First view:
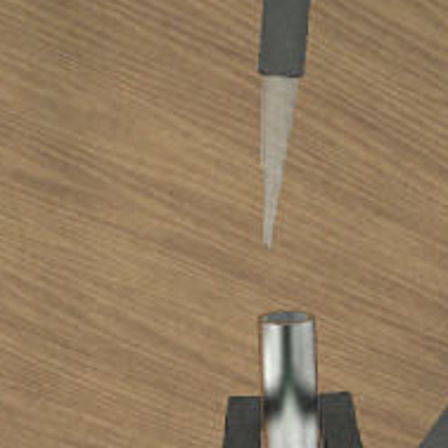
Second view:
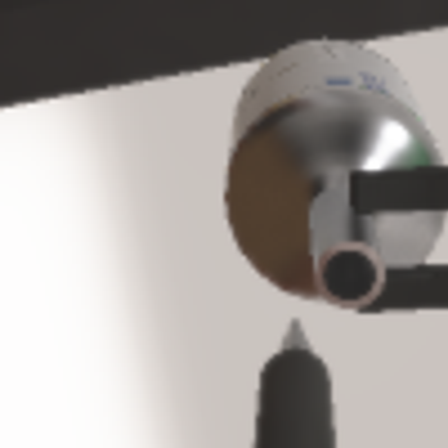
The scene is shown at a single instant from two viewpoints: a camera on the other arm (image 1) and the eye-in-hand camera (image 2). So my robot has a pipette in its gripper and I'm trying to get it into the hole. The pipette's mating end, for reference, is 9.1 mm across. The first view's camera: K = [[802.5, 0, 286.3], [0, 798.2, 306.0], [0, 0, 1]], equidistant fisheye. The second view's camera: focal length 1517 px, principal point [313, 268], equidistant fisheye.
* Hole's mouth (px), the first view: [286, 317]
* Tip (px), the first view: [266, 245]
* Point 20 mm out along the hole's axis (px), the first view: [282, 234]
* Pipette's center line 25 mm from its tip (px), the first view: [274, 145]
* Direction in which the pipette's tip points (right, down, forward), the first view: [-0.08, 0.97, 0.23]
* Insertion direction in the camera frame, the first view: [0.04, 0.97, 0.24]
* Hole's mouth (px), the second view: [349, 275]
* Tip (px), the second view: [295, 323]
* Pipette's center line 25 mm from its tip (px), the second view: [295, 355]
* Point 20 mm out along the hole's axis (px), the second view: [355, 308]
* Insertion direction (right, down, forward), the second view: [-0.03, -0.30, 0.95]
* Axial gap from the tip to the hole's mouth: 15.8 mm
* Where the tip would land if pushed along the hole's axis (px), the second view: [294, 296]
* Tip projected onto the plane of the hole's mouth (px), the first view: [269, 306]
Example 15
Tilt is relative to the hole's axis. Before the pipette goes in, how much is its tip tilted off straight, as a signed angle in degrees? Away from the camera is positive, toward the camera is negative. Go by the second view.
+7°
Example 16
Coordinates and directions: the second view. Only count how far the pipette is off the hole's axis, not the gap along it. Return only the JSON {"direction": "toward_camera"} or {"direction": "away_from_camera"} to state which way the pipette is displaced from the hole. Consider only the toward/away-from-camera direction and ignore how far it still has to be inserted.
{"direction": "away_from_camera"}
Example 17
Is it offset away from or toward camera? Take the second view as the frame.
Away
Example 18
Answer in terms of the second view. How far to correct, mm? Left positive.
-11.4 mm
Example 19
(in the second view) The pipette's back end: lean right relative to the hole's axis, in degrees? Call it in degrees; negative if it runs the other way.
0
